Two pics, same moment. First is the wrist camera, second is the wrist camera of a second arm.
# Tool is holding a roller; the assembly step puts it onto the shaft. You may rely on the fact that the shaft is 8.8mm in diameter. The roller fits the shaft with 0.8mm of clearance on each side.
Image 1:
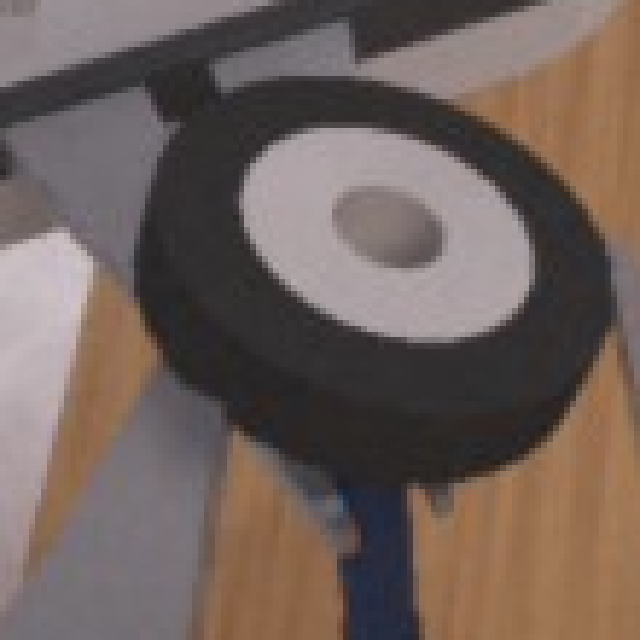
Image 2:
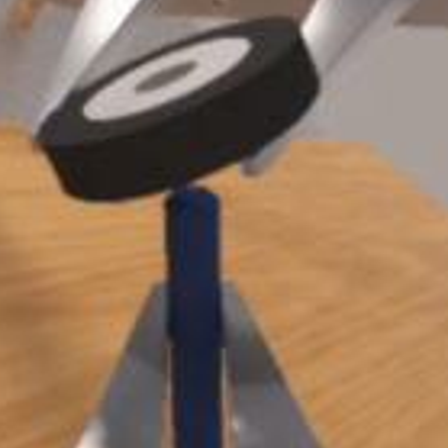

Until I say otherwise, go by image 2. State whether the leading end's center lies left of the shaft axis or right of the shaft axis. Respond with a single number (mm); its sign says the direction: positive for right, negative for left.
0

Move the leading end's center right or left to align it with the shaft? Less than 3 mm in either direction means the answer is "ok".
ok

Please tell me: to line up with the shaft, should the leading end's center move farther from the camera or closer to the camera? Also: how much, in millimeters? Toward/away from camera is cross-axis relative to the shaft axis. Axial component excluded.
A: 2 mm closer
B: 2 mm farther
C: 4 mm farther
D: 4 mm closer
A

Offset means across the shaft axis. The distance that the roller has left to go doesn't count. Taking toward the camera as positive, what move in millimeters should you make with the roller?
2 mm

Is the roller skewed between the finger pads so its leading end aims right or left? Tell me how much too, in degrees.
19 degrees right

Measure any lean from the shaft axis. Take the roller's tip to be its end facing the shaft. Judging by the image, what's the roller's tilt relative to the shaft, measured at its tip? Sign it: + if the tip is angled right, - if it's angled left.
21°

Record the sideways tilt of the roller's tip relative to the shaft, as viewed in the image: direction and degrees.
Right, 21°

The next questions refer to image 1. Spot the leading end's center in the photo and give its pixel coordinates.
(359, 303)

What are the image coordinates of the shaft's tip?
(356, 343)

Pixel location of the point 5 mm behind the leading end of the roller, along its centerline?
(374, 264)

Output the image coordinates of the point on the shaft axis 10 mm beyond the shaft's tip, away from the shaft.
(350, 280)

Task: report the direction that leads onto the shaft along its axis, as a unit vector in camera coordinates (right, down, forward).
[0.05, 0.69, 0.72]

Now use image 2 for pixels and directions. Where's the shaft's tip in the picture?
(191, 192)

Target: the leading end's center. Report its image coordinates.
(189, 134)

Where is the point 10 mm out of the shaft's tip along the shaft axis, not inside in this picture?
(190, 129)

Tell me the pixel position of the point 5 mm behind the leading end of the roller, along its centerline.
(177, 105)

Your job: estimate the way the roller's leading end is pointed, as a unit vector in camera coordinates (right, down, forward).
[0.38, 0.86, 0.33]

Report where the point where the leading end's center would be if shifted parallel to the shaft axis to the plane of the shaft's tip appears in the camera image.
(191, 187)

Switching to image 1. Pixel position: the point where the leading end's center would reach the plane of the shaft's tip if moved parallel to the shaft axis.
(364, 358)
